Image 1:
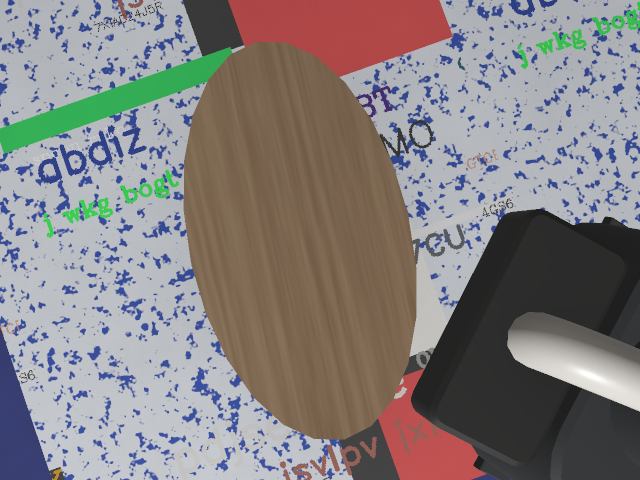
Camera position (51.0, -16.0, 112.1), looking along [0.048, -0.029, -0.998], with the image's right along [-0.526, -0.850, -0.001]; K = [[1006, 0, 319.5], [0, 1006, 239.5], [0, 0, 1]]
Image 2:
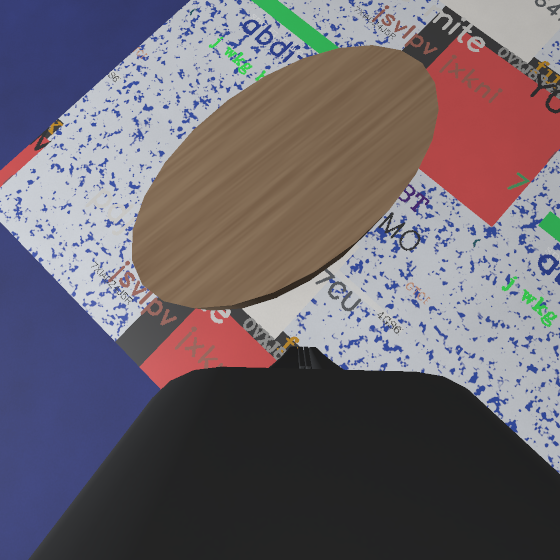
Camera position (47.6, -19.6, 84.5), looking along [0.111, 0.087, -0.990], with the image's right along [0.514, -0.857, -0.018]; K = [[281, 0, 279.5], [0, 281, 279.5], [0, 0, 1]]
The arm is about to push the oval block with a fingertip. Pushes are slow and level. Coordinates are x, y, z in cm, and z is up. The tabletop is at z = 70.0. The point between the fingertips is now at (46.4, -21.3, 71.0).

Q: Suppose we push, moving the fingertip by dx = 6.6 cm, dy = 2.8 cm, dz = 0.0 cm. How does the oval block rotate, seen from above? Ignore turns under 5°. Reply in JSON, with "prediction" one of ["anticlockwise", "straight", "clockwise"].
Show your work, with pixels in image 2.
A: The push goes from (302, 361) to (321, 215).
In image 2, it goes mostly up.
The center of mass is at (288, 184). Projected to the push's height, it's at (288, 189).
The push's line passes right of the center of mass.
Pushing up, right of the center of mass, turns it counterclockwise.
Answer: {"prediction": "anticlockwise"}
